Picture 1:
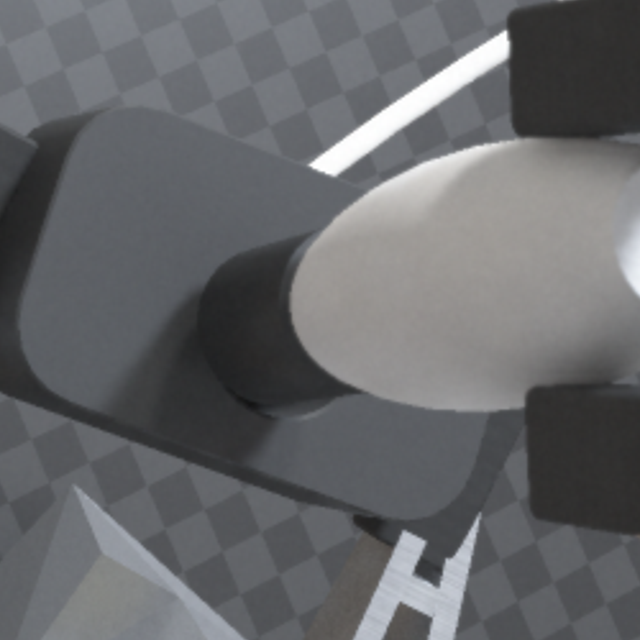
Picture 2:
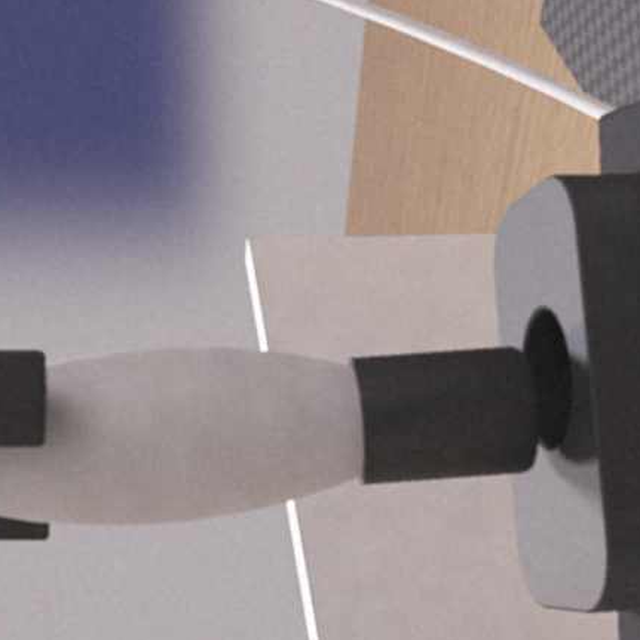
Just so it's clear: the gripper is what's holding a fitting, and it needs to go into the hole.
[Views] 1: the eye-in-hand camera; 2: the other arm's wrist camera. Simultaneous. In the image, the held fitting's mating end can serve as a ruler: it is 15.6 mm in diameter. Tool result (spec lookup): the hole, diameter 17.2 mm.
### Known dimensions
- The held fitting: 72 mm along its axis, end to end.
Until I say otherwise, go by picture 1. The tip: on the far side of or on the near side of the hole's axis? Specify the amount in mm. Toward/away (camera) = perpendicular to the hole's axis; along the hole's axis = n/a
Near side, 4 mm

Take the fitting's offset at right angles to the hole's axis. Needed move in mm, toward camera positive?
-4 mm

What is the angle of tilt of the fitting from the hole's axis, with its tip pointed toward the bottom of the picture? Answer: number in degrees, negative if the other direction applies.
6

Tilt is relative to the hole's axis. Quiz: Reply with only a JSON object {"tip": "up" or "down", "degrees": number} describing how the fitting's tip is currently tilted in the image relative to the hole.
{"tip": "down", "degrees": 6}
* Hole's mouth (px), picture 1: [288, 331]
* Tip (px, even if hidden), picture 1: [267, 326]
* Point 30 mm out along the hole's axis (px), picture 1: [428, 337]
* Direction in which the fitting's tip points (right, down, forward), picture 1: [-0.24, 0.20, 0.95]
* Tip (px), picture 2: [522, 408]
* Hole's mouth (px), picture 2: [545, 378]
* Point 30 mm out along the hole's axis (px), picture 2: [305, 384]
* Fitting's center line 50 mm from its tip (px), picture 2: [113, 438]
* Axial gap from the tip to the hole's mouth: 3 mm
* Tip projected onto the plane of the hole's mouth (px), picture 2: [550, 408]
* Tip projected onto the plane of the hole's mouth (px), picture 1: [253, 325]

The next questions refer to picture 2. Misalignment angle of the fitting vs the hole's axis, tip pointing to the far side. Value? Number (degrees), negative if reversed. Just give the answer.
-5

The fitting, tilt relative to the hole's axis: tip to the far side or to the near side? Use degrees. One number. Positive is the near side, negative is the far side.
5
